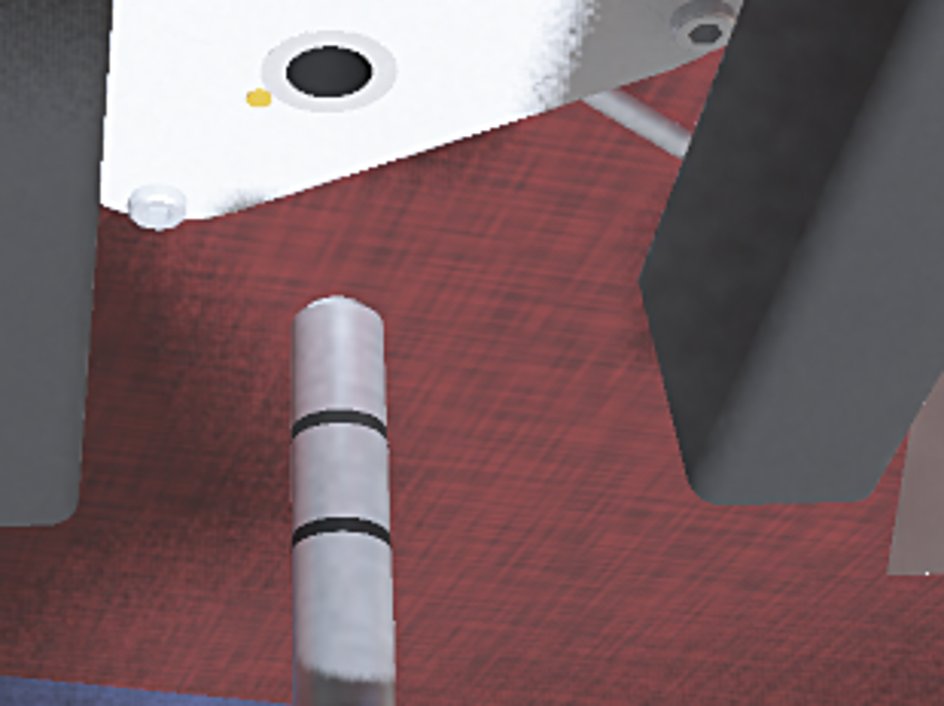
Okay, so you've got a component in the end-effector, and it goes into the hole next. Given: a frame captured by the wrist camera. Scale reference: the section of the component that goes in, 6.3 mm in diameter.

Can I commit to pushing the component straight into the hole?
Yes. It's lined up and straight, so slide it straight in.
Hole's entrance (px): [329, 72]
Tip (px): [336, 313]
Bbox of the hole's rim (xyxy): [285, 45, 372, 97]
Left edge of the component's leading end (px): [304, 314]
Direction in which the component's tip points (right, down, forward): [0.00, -0.76, 0.65]
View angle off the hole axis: 53°
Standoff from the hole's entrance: 21 mm
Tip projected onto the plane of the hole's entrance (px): [330, 71]
